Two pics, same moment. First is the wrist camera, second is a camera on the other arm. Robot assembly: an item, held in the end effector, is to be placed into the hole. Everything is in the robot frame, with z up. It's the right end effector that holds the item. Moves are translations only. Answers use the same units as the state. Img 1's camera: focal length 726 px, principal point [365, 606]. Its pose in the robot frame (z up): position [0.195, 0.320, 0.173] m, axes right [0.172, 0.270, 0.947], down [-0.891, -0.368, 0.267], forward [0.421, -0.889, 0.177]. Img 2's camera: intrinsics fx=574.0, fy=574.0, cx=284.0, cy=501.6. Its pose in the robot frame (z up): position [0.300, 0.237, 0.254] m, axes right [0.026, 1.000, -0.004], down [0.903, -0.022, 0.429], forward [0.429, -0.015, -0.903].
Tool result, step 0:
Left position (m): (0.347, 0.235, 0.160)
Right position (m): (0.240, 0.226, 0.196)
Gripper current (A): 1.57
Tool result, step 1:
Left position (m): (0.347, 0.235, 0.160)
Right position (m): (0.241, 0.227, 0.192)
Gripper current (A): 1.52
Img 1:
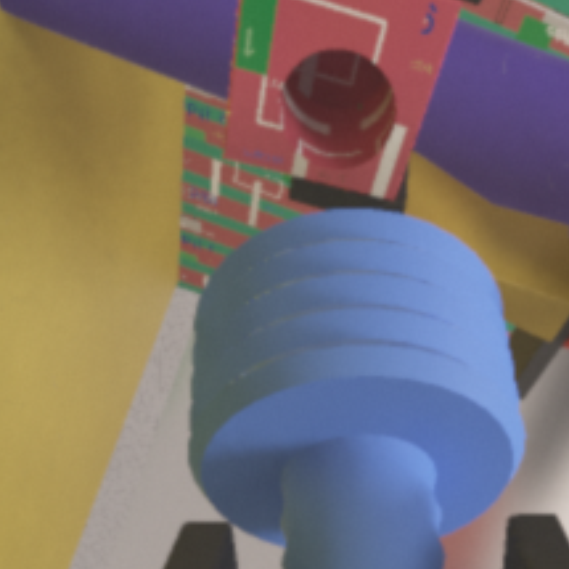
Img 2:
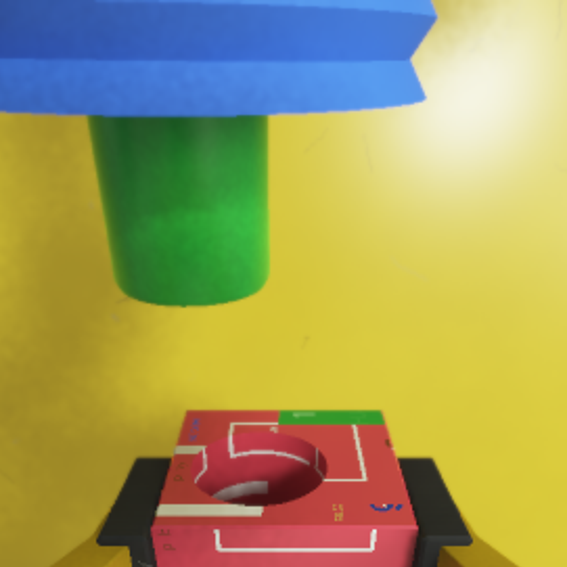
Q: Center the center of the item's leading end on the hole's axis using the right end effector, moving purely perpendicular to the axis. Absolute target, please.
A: (0.241, 0.234, 0.189)

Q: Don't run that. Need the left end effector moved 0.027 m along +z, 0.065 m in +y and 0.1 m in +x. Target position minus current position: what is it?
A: (0.100, 0.065, 0.027)
